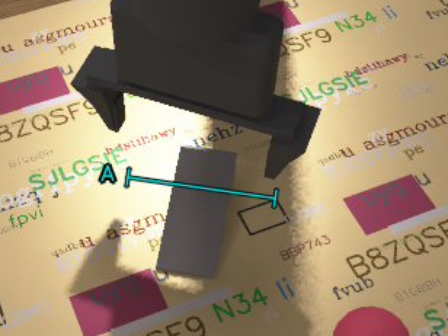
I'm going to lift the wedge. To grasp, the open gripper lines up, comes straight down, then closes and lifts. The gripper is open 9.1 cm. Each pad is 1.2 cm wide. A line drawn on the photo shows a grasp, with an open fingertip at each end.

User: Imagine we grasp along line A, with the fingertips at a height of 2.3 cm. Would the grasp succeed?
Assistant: No
